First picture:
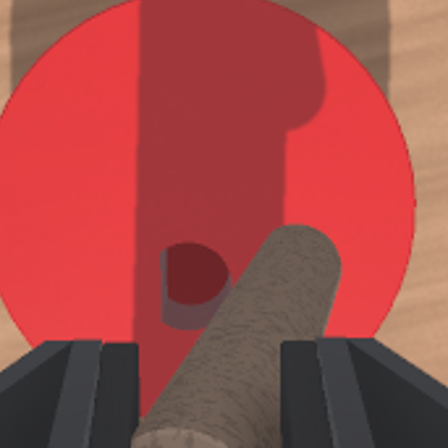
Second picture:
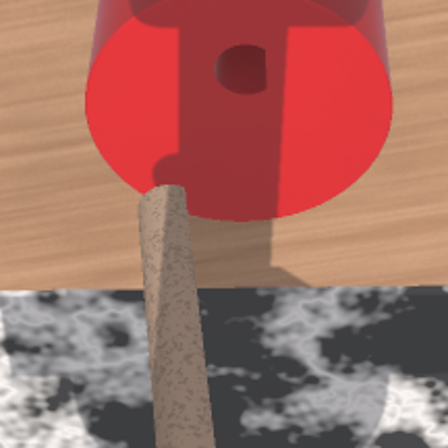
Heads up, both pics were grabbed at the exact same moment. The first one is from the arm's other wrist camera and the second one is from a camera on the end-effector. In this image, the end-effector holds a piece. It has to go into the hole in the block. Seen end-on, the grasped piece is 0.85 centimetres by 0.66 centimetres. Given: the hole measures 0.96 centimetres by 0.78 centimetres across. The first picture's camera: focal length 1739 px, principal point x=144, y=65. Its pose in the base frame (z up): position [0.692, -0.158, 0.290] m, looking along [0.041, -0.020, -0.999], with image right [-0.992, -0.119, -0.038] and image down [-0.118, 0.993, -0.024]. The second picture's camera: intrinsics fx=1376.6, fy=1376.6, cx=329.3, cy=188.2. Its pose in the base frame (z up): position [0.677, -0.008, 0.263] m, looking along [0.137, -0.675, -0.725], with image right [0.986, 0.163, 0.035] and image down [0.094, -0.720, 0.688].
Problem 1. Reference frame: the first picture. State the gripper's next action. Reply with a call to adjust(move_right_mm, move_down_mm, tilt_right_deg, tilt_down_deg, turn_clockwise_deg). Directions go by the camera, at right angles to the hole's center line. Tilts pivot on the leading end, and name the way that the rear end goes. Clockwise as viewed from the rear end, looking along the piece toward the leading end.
adjust(-10.6, 4.4, 7, -3, -1)
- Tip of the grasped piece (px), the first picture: x=297, y=268
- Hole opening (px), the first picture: x=188, y=286
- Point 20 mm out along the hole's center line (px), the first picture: x=185, y=307
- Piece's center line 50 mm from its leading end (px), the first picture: x=244, y=376
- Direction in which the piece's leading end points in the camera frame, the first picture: [0.16, -0.03, 0.99]
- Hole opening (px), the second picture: x=246, y=69
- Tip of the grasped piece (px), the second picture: x=168, y=206
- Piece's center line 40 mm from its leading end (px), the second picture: x=191, y=428
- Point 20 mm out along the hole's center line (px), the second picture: x=244, y=158
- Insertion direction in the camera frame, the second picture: [-0.04, -0.69, 0.72]
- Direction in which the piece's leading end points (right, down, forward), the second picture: [-0.16, -0.64, 0.75]
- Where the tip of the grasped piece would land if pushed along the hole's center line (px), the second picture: x=176, y=91
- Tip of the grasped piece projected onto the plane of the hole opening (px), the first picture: x=285, y=246
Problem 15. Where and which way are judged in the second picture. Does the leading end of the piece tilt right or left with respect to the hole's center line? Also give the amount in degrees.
Left, 7°
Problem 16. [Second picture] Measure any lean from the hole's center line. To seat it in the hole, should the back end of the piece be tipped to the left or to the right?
left
